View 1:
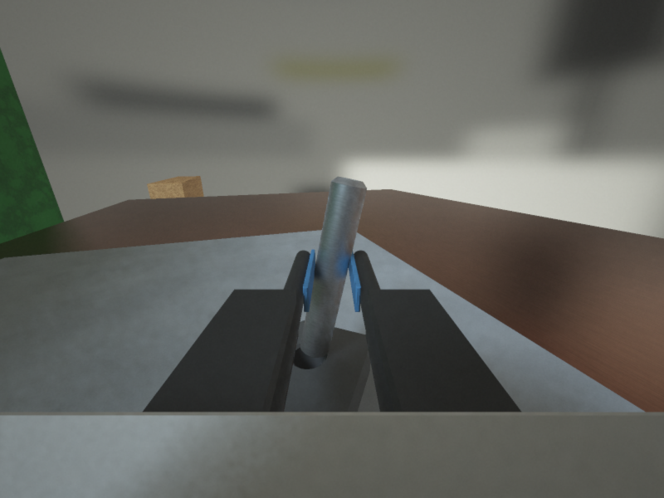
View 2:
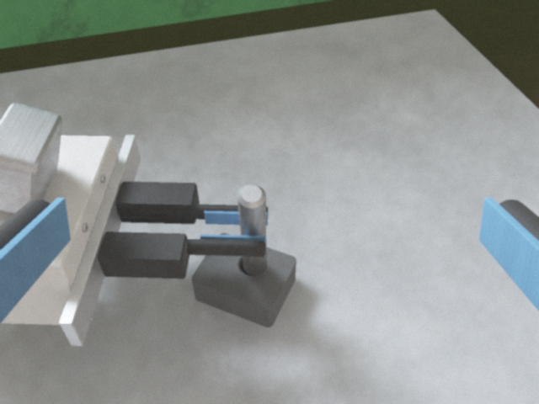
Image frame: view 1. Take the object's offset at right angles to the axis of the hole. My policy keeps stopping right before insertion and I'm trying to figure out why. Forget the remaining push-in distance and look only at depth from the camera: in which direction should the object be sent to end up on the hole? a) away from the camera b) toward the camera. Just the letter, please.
b

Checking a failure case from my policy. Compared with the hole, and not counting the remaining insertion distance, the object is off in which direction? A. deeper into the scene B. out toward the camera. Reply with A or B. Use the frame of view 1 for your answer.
A

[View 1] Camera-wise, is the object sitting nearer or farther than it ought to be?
farther

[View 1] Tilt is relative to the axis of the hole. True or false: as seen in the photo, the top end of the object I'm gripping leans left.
False

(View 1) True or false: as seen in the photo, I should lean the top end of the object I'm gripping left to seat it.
True

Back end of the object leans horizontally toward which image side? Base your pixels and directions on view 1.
Right

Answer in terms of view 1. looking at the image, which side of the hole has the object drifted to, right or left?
right

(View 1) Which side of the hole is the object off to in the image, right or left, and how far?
Right, 2.6 mm

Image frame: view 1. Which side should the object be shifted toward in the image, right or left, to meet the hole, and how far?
Left, 2.6 mm
